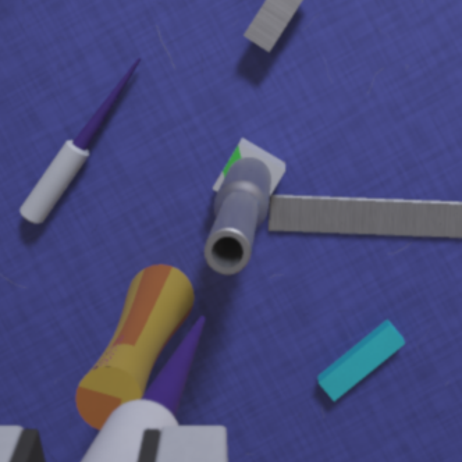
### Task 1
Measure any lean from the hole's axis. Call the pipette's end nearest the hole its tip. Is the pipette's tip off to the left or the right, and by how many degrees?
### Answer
The right, 4°
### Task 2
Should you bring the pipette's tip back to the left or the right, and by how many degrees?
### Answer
The left, 4°
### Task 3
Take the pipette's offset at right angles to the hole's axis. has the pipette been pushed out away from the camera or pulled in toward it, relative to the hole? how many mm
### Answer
pushed out away from the camera, 3.6 mm
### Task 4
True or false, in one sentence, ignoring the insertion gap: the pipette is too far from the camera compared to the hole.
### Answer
True, it is too far from the camera.
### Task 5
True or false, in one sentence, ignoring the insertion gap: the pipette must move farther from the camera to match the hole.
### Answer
False, it must not move farther from the camera.
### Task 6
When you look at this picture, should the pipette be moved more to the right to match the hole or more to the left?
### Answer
right
